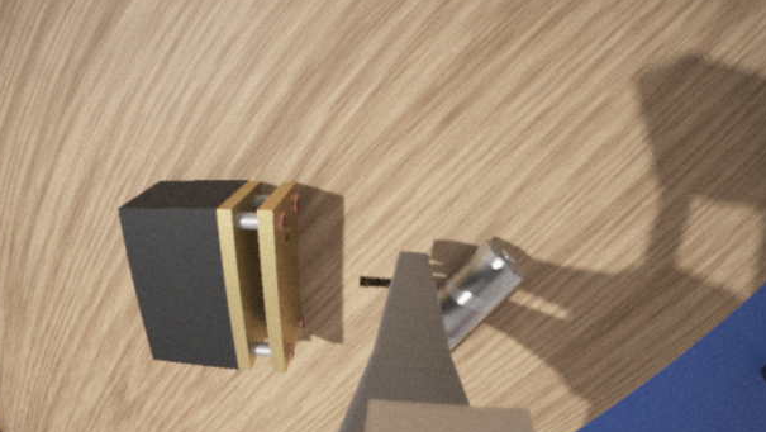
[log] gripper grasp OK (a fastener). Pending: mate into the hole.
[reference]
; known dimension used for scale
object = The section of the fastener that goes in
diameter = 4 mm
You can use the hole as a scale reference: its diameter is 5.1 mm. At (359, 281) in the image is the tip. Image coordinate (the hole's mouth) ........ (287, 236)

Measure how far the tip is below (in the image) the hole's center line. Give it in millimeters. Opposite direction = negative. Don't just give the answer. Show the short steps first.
Tip at (359, 281), hole at (287, 236)
Gap along the axis ≈ 24.2 mm
Pushed straight in, it lands at (285, 276)
Its miss has a component of 39.8 px down in the image
Scale that way ≈ 3.1 px/mm
Offset = 39.8 / 3.1 = 12.8 mm
Answer: 12.8
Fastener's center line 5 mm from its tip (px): (375, 282)
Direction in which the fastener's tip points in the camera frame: [-1.00, -0.06, 0.01]
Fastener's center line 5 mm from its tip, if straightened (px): (375, 282)
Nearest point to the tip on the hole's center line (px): (362, 240)
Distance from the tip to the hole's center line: 12.8 mm
